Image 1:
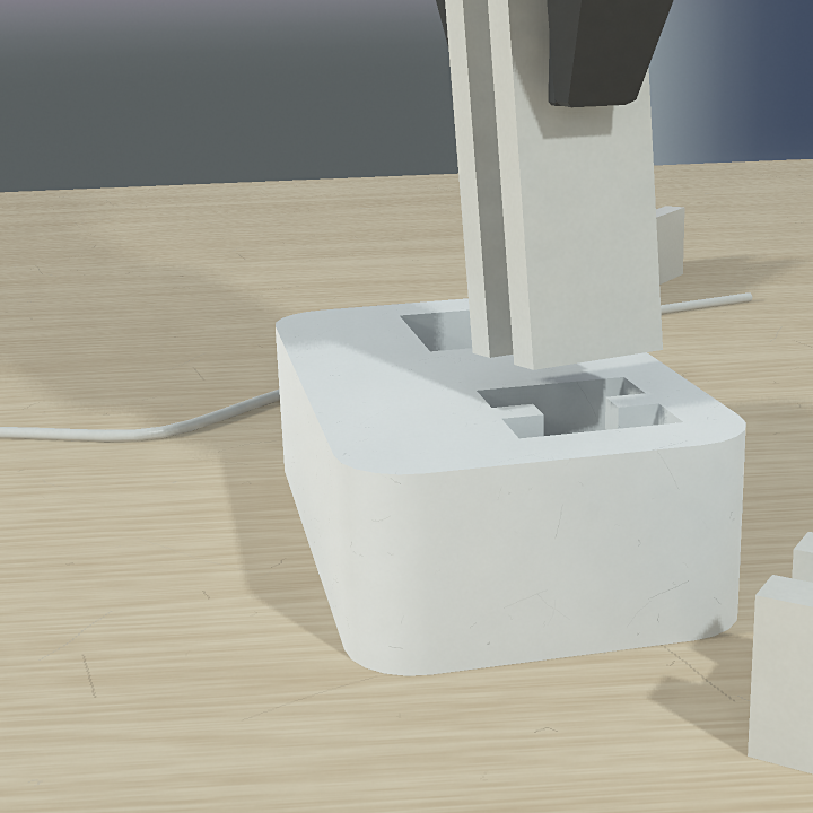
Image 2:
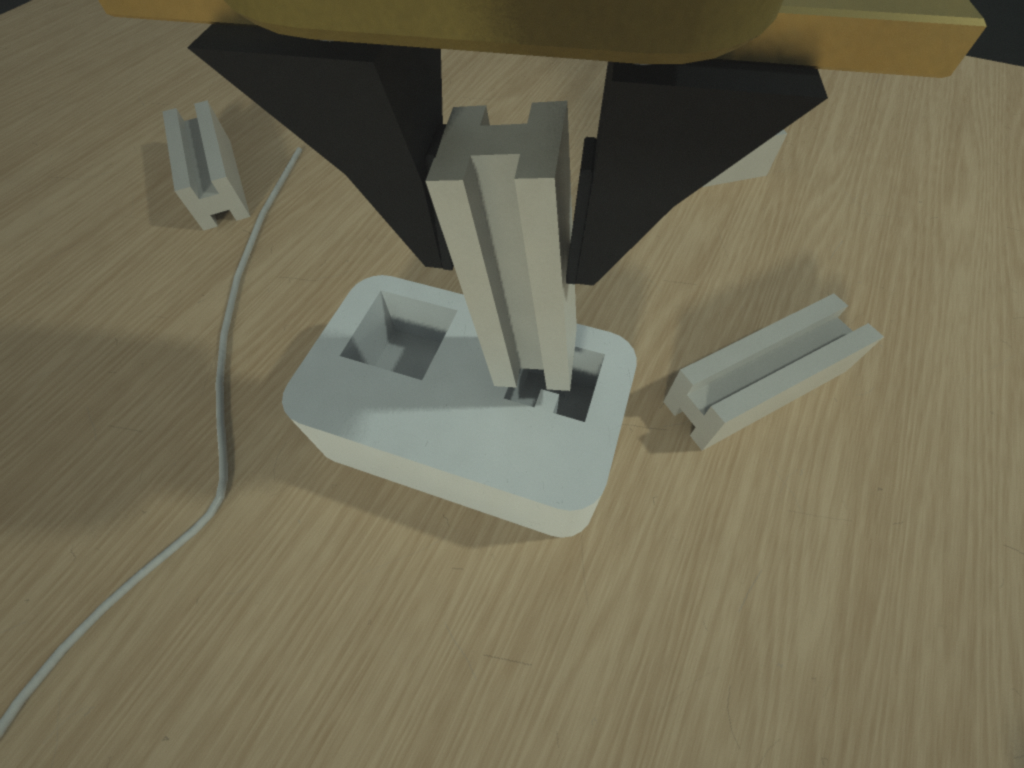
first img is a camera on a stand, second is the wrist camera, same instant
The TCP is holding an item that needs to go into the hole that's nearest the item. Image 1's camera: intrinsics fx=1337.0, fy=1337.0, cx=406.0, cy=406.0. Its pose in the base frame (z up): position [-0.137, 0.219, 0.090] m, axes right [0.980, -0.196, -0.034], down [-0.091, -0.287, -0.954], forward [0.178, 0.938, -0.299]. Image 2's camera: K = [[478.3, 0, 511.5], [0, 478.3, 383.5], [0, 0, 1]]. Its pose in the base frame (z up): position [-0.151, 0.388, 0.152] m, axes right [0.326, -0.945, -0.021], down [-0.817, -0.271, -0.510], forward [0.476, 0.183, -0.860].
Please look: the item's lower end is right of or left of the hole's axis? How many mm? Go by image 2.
left, 6.1 mm

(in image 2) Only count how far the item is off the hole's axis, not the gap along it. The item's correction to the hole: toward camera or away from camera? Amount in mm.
Toward camera, 1.9 mm.

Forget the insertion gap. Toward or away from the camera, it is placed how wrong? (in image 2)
Too far away from the camera

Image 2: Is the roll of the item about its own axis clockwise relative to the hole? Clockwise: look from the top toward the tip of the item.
no

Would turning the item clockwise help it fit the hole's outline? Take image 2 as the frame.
Yes.

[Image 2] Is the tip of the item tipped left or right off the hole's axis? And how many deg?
right, 7°
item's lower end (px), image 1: (564, 351)
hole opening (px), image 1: (575, 405)
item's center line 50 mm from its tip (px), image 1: (543, 14)
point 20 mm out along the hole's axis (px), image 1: (575, 274)
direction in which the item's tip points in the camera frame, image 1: [0.09, 0.98, 0.19]
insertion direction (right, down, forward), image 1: [0.03, 0.95, 0.30]
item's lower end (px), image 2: (536, 356)
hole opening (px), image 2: (555, 375)
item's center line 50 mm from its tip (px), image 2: (512, 217)
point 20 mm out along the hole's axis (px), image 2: (560, 336)
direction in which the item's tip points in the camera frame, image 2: [0.14, 0.51, 0.85]
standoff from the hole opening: 6.8 mm
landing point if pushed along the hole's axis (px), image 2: (535, 369)
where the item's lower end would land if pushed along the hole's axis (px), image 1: (564, 393)

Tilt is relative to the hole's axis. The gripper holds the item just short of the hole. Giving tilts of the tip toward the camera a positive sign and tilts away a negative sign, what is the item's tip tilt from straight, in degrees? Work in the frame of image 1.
+6°

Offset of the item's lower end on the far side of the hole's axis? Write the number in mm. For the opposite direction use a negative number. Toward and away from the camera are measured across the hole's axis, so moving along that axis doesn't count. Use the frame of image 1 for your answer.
+6.2

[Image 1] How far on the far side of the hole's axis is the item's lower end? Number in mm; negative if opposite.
+6.2
